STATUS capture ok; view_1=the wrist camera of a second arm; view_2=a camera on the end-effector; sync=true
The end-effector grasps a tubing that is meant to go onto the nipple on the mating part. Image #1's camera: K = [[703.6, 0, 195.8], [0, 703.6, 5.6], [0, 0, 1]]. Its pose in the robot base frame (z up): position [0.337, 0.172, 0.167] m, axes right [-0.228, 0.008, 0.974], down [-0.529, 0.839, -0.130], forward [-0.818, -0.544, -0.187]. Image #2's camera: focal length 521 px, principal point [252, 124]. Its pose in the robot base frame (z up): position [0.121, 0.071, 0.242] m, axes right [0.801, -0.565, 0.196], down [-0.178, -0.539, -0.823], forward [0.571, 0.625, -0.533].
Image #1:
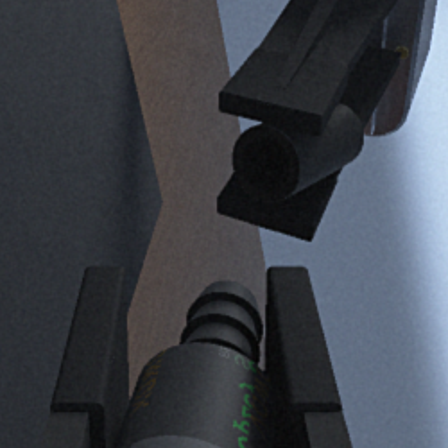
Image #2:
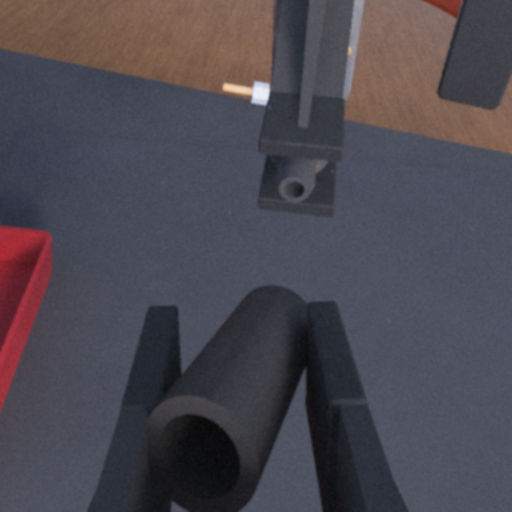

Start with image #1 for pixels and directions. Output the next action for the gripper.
Swing the tubing's rear end 24.5° left and 8.1° towards the camera, pivoting on its leading end. Move the tubing 1.6 mm left. Then guide it straight on.
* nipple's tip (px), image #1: [228, 306]
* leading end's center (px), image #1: [264, 163]
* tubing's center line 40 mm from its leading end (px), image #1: [331, 134]
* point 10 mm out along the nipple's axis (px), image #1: [236, 269]
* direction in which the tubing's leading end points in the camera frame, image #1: [-0.54, 0.01, -0.84]
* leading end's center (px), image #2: [276, 324]
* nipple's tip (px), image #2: [294, 189]
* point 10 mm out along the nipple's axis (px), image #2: [291, 210]
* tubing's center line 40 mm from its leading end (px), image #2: [202, 450]
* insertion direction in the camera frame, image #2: [0.15, -0.49, 0.86]
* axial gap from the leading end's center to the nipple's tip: 51.1 mm
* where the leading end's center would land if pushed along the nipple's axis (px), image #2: [294, 185]
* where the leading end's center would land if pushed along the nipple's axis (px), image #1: [238, 307]
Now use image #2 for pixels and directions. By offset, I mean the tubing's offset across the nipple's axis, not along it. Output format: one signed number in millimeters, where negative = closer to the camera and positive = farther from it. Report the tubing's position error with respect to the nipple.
-1.6
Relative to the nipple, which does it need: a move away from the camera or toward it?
away
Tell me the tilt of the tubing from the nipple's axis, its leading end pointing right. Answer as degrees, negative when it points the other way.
11.7
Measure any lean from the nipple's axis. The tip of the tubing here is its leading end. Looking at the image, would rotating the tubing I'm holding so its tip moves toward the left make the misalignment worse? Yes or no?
No
